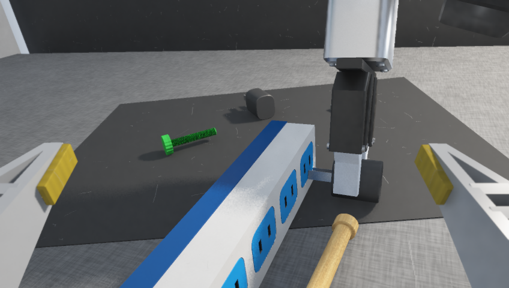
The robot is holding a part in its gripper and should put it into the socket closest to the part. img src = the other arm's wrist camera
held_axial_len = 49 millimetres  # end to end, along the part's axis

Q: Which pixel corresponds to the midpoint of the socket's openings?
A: (307, 164)
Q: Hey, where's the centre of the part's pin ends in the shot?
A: (310, 173)
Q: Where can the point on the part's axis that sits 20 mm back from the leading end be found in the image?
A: (337, 176)
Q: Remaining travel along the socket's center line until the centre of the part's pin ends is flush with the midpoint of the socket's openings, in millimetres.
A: 2.0 mm
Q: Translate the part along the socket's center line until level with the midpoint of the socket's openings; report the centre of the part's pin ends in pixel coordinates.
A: (307, 172)
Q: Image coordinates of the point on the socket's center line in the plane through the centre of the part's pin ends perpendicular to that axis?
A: (309, 164)
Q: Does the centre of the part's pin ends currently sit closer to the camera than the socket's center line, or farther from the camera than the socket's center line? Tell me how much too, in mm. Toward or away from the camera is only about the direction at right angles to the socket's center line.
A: Hard to tell from this view: probably between 4.0 mm closer and 8.0 mm farther. I'd look again from closer, or from another side.
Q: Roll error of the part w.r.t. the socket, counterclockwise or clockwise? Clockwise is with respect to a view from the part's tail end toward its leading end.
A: Clockwise
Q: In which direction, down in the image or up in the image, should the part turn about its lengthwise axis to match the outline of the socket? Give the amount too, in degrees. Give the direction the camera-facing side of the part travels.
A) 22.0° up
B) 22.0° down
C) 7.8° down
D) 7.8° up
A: B
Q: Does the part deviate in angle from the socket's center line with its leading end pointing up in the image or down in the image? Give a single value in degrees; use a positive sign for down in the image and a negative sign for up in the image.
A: 0.3
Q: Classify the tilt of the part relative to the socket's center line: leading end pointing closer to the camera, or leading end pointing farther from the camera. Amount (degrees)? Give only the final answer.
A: 0.5° closer
